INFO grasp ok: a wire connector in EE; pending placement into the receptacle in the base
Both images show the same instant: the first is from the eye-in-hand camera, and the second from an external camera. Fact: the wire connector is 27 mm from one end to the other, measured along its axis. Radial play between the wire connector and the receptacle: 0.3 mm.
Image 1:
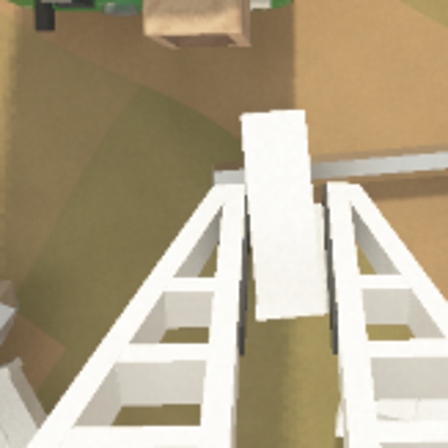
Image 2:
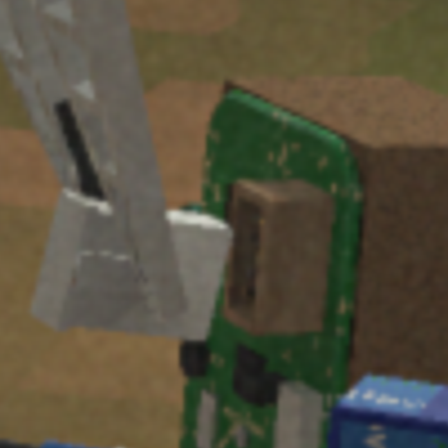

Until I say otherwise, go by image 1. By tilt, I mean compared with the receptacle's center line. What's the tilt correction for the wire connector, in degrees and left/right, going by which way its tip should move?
4° right

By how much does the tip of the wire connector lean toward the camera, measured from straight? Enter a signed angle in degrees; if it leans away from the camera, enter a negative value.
-10°

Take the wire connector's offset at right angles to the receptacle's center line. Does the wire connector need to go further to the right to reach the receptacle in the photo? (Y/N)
N

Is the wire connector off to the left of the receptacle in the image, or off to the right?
It's off to the right.

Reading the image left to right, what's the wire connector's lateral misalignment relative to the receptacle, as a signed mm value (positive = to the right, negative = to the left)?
+10 mm
